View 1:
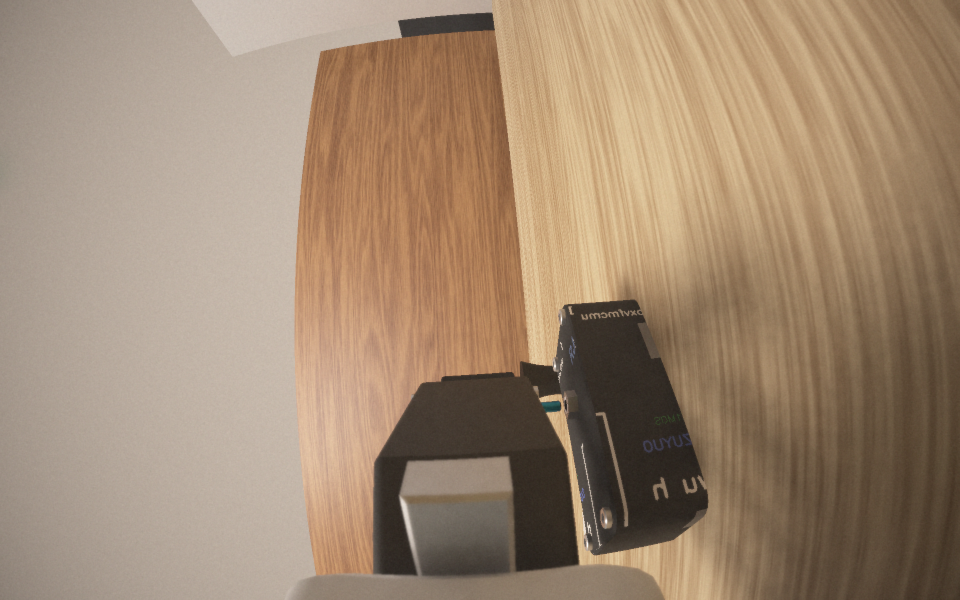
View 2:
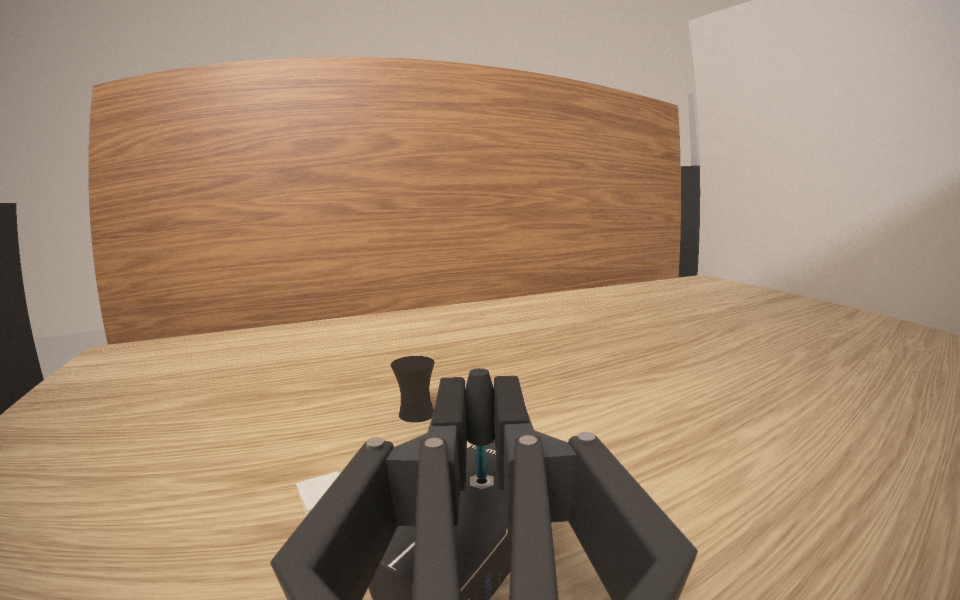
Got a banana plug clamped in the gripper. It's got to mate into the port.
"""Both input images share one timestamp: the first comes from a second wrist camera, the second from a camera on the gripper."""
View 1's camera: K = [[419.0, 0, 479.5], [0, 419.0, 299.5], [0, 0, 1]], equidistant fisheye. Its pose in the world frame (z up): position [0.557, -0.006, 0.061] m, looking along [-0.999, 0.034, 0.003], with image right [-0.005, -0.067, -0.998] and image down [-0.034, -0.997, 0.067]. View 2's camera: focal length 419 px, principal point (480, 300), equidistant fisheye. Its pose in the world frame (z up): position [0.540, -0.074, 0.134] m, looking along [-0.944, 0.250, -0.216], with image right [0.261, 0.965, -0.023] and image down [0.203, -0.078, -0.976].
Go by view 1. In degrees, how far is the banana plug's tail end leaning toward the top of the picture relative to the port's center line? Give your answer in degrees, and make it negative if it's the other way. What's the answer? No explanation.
0
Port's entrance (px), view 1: (565, 405)
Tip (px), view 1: (560, 405)
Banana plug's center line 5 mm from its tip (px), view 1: (547, 407)
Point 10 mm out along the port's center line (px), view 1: (538, 407)
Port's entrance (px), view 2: (481, 480)
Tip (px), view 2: (481, 477)
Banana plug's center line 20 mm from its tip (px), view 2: (480, 434)
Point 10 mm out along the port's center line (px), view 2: (481, 460)
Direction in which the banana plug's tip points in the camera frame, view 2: [0.02, 0.98, 0.22]
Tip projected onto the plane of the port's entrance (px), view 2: (481, 481)
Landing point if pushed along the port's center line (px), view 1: (565, 405)
